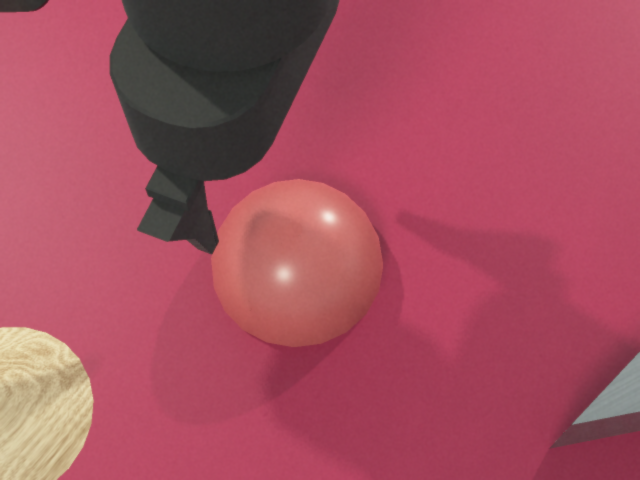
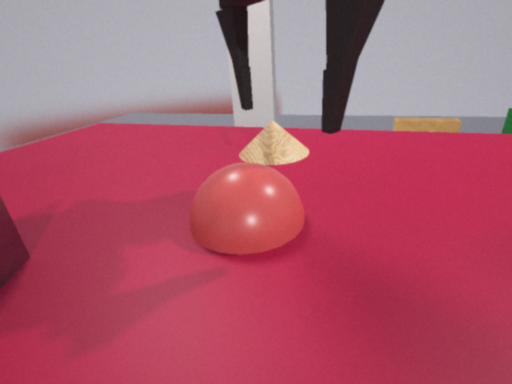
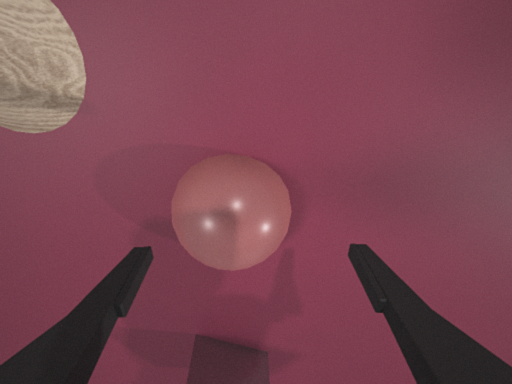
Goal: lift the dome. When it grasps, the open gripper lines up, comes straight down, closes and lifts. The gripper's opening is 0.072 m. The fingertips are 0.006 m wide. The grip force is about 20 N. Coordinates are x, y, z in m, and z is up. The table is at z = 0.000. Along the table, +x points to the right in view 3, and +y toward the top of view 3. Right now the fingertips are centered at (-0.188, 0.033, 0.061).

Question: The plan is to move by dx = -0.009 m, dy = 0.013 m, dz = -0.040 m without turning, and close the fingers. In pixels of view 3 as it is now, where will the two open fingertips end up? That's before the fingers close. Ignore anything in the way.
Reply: (156, 174) and (307, 173)

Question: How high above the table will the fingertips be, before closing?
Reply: 0.022 m

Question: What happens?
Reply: The fingers miss it, and close on air.

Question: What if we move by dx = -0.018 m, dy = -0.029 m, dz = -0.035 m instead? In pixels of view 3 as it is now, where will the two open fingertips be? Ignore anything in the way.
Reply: (149, 251) and (283, 249)

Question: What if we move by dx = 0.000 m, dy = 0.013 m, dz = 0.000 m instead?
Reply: (145, 221) and (354, 218)
